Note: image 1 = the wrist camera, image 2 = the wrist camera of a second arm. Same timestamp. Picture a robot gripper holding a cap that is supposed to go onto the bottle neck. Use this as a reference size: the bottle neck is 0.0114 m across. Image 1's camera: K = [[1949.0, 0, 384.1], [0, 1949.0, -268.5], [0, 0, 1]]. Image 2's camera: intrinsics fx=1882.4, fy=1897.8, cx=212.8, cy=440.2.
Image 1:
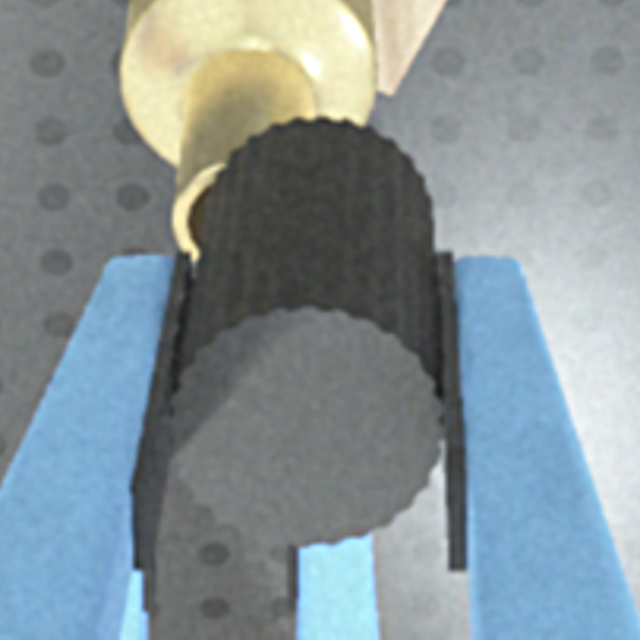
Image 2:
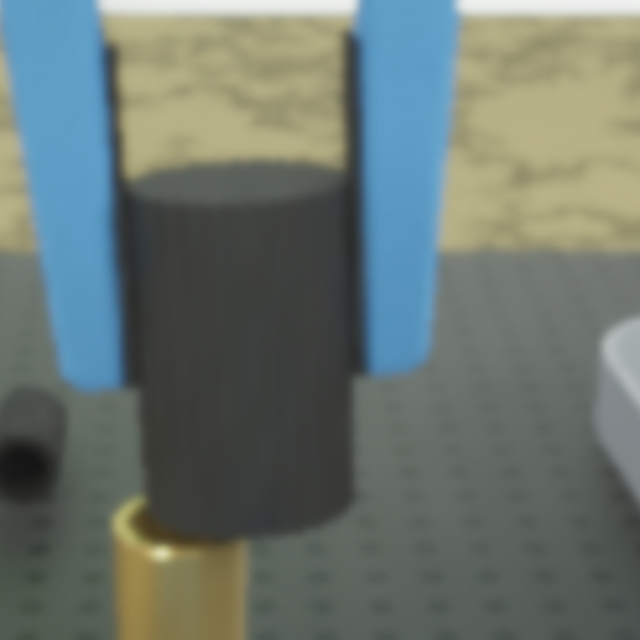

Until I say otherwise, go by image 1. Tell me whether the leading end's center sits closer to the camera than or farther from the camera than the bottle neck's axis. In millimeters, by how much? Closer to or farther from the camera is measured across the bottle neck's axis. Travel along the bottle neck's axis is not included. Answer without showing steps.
1 mm closer

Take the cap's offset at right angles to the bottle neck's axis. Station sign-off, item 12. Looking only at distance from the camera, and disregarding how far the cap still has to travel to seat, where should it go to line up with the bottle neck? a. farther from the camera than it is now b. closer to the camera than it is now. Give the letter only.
a

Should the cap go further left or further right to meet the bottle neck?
left

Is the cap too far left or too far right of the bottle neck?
right

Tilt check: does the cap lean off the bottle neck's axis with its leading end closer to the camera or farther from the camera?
Farther

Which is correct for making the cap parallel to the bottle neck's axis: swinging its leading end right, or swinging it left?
Left

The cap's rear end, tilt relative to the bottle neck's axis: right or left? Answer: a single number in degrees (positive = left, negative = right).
3

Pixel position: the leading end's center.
[319, 219]

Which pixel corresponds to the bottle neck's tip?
[244, 222]

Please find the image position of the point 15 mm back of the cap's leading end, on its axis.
[313, 323]

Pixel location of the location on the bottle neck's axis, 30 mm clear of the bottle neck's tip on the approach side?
[235, 500]

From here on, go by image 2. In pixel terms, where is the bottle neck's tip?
[180, 521]

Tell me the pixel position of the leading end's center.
[250, 500]

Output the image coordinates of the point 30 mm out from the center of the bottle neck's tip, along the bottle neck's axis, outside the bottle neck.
[178, 183]

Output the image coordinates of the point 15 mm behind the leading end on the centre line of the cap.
[242, 330]

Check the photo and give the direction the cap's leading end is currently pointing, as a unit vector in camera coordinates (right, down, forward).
[0.05, 0.94, 0.33]

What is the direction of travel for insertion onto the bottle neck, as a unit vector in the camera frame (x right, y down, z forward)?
[0.00, 0.90, 0.44]

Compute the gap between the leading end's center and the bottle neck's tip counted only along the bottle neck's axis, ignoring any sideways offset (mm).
1

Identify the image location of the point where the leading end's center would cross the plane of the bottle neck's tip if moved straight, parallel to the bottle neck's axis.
[249, 514]

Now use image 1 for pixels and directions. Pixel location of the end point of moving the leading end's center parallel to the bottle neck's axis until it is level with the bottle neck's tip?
[319, 209]

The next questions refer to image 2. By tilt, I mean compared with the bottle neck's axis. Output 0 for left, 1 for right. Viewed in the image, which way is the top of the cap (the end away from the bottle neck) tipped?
0

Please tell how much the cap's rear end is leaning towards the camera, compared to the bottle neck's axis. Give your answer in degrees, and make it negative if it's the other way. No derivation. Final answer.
-7
